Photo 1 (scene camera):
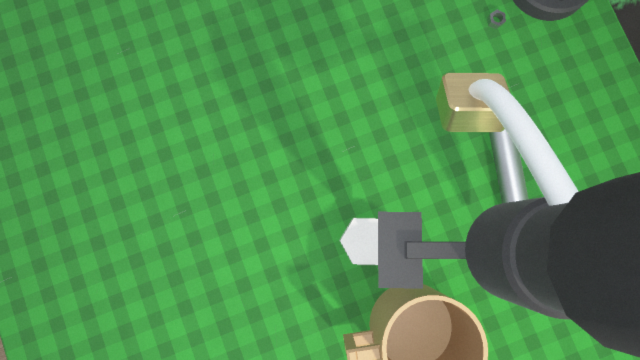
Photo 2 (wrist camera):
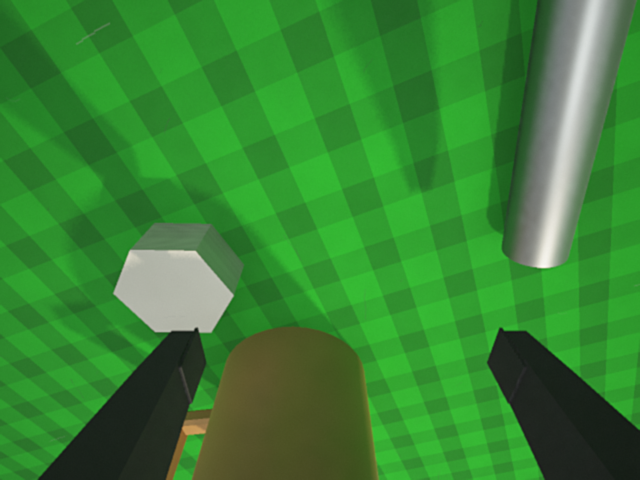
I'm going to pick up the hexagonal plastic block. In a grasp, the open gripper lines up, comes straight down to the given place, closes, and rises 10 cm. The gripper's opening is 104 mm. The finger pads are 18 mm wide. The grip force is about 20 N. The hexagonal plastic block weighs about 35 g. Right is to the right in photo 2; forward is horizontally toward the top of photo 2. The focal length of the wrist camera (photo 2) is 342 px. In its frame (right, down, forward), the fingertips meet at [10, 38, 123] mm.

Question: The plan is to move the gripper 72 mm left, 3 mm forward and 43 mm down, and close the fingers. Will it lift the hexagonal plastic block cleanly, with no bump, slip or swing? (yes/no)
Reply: yes
